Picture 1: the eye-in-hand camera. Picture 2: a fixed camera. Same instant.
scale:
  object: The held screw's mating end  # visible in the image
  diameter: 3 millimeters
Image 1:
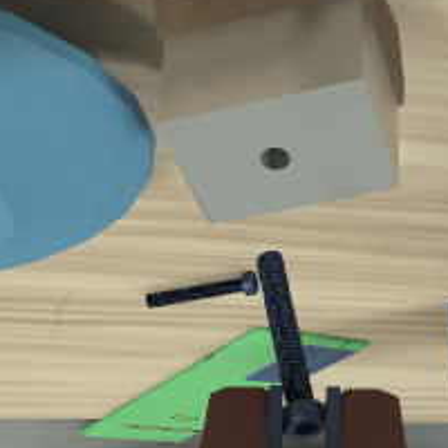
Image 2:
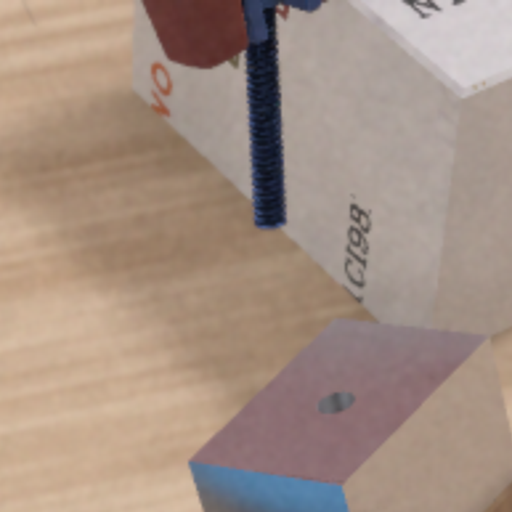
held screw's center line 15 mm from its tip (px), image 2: (261, 54)
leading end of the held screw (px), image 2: (270, 223)
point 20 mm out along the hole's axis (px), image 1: (270, 291)
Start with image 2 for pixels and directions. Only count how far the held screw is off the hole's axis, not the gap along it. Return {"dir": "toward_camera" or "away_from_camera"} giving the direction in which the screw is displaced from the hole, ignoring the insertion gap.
{"dir": "away_from_camera"}
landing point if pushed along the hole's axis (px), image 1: (274, 141)
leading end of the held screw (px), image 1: (269, 258)
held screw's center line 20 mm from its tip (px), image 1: (302, 415)
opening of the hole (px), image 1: (275, 158)
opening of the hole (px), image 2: (335, 402)
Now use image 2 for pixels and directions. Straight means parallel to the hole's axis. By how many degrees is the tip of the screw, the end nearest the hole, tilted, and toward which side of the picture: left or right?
11° to the left
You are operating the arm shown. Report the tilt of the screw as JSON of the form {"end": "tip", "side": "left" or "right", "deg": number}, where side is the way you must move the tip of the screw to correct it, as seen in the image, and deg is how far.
{"end": "tip", "side": "right", "deg": 11}
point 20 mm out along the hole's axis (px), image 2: (283, 205)
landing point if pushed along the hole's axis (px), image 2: (316, 395)
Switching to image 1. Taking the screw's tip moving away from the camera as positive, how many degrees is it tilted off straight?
-3°
